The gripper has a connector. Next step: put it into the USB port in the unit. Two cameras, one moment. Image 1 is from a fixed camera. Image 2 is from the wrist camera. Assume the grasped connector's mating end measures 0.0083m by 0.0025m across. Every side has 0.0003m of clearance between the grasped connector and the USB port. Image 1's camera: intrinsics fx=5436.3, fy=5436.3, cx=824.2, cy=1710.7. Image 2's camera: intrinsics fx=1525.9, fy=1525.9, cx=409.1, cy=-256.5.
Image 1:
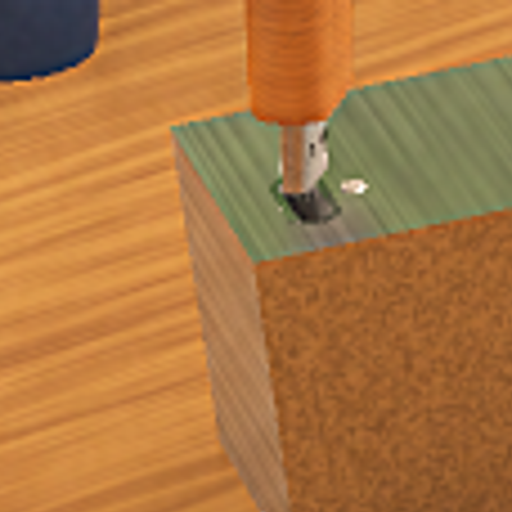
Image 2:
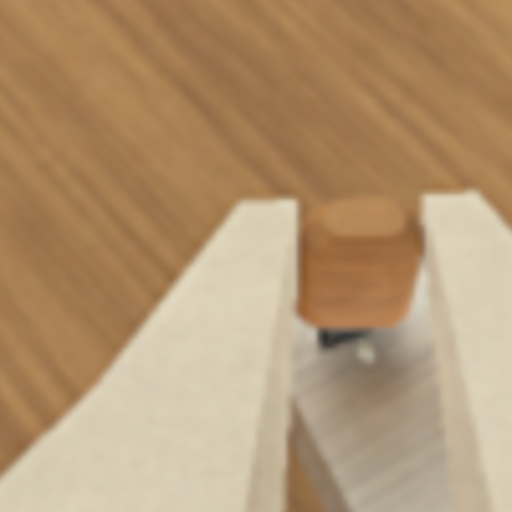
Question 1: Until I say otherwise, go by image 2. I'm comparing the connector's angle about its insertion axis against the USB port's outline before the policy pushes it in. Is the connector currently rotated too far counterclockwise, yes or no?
No.

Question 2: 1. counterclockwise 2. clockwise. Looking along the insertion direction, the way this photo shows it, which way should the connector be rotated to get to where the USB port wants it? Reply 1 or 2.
1

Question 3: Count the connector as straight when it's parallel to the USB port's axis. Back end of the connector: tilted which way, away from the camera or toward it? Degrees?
Toward the camera, 5.1°

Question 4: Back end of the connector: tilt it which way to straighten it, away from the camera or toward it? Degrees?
Away from the camera, 5.1°

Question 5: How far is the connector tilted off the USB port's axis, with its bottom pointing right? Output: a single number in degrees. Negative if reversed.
-6.0

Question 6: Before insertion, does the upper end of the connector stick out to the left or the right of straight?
right
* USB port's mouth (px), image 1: (305, 199)
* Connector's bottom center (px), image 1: (305, 180)
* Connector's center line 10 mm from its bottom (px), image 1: (300, 65)
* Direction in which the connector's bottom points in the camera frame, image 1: [-0.02, 0.83, 0.56]
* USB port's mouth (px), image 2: (348, 324)
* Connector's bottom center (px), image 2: (348, 320)
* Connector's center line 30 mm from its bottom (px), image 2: (364, 226)
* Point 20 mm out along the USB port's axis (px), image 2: (338, 253)
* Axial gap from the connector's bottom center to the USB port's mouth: 1.7 mm
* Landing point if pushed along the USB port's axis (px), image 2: (349, 326)
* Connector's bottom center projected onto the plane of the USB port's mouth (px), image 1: (307, 198)
